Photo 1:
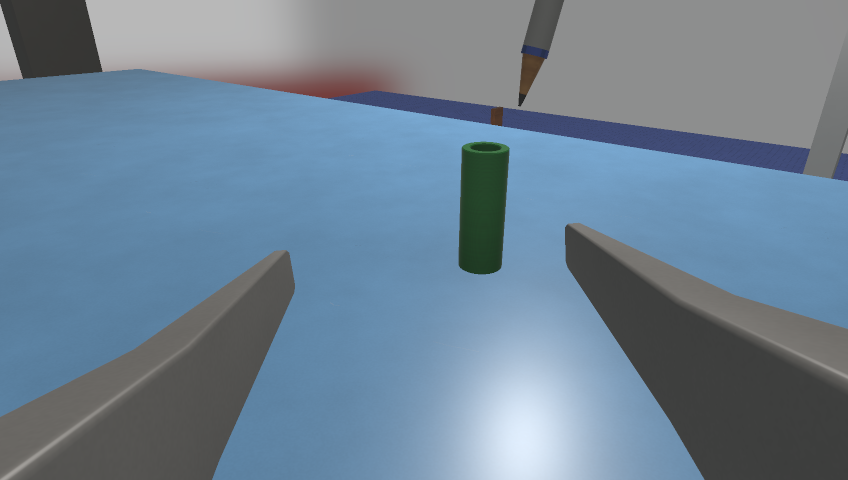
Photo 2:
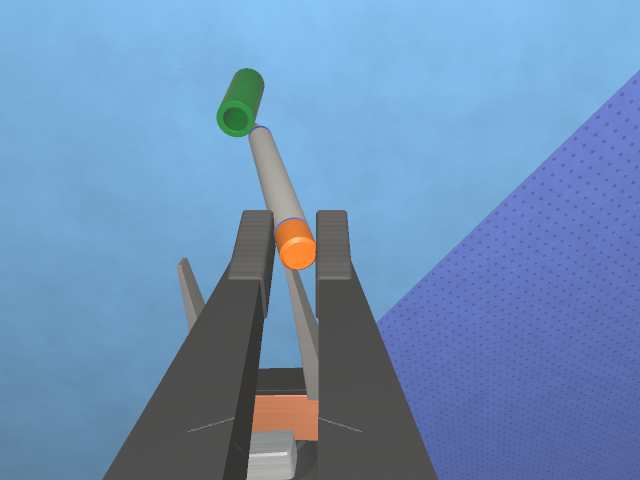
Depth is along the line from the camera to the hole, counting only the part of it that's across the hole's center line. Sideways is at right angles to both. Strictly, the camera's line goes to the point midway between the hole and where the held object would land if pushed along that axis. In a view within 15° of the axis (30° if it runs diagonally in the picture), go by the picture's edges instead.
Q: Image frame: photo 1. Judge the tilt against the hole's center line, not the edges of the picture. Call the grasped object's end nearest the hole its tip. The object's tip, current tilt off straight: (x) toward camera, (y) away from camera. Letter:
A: x
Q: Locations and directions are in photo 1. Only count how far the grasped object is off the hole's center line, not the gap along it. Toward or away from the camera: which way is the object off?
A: Away from the camera
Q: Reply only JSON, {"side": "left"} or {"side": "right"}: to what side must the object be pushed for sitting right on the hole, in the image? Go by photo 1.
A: {"side": "left"}
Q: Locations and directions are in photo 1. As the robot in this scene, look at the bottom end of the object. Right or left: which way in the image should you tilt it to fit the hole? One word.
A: right
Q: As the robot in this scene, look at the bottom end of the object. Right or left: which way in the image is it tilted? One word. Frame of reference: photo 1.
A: left
